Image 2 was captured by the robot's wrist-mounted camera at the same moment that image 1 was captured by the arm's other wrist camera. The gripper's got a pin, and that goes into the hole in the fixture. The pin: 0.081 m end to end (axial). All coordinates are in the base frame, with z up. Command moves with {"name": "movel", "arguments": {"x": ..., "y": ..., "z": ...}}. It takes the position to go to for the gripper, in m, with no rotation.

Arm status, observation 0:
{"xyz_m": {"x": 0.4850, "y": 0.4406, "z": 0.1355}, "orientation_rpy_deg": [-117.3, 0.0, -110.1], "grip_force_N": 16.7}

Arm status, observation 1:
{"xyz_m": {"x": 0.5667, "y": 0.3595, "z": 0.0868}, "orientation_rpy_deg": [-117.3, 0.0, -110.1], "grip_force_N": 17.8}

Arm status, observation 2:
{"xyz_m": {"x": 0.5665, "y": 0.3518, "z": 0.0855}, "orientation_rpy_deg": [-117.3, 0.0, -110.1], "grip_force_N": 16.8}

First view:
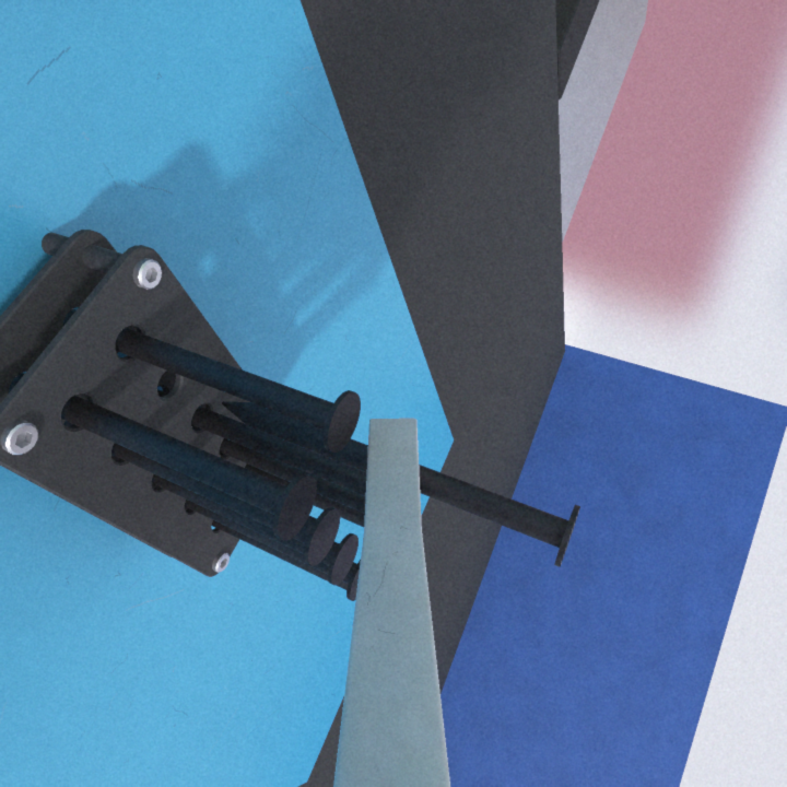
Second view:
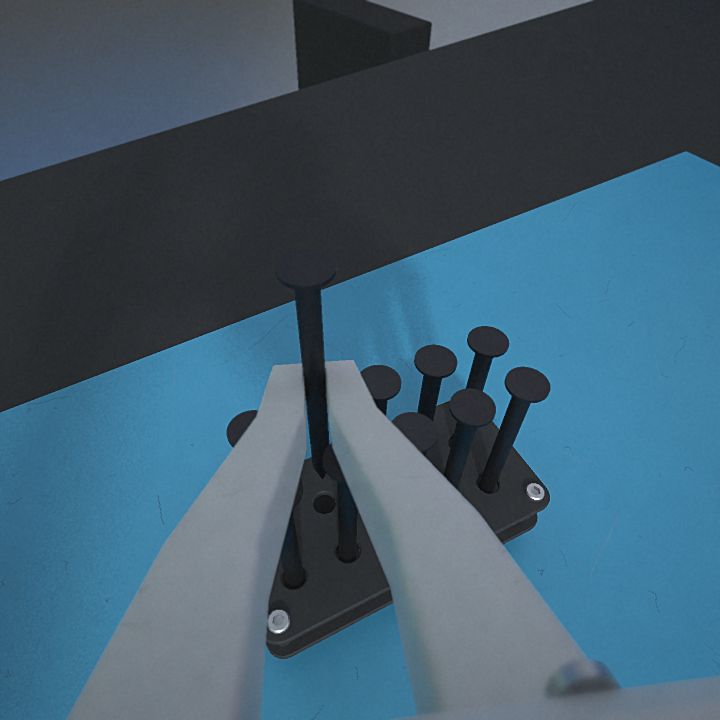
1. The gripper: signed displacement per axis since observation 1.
{"x": -0.0002, "y": -0.0077, "z": -0.0013}

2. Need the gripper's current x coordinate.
0.5665

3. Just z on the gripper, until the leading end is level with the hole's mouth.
{"name": "movel", "arguments": {"x": 0.5665, "y": 0.3518, "z": 0.0702}}

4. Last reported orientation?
[-117.3, 0.0, -110.1]

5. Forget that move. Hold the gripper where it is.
{"name": "movel", "arguments": {"x": 0.5665, "y": 0.3518, "z": 0.0855}}
